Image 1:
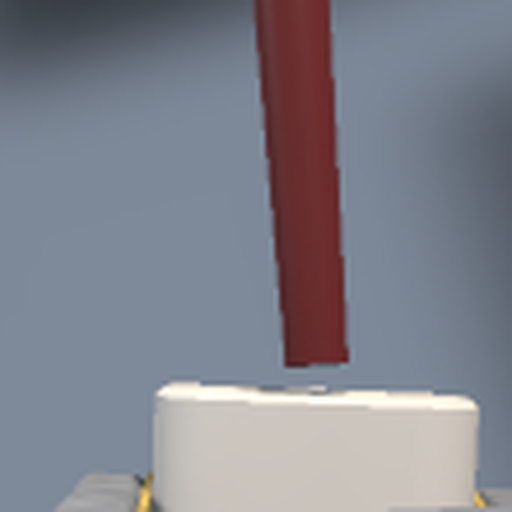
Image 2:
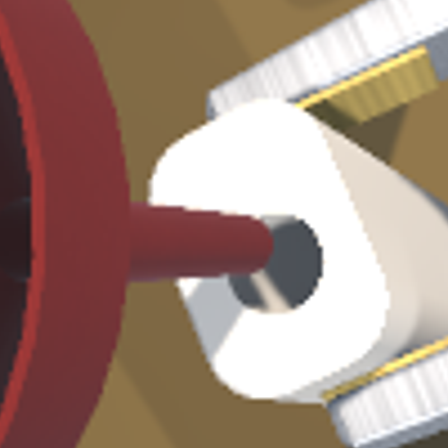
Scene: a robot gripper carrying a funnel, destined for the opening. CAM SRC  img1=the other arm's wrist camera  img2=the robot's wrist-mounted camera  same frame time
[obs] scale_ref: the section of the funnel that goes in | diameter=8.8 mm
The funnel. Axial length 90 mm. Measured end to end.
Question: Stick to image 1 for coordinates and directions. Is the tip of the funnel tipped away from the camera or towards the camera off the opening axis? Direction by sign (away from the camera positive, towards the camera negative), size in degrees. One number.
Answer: -3

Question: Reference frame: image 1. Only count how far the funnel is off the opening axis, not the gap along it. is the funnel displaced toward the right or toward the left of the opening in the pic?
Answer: toward the right

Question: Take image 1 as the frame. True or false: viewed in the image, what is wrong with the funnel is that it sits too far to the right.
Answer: True

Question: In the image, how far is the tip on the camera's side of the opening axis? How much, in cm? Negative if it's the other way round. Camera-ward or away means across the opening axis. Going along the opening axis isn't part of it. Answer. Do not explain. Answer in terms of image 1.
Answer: -0.17

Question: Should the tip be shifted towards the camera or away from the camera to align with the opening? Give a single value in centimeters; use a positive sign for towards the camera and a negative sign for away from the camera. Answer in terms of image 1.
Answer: 0.17

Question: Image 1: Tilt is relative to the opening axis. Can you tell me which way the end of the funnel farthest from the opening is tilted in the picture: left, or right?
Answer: Left

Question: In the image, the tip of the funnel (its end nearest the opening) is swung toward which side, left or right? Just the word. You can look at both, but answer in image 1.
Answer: right
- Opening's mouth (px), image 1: [290, 391]
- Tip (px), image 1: [316, 365]
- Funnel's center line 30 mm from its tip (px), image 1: [297, 91]
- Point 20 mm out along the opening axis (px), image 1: [298, 206]
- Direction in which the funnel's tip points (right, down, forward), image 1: [0.07, 1.00, 0.03]
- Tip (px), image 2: [245, 244]
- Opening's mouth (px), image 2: [274, 263]
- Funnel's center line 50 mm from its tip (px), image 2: [24, 239]
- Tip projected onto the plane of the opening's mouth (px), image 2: [254, 248]
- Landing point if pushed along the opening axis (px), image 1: [315, 392]
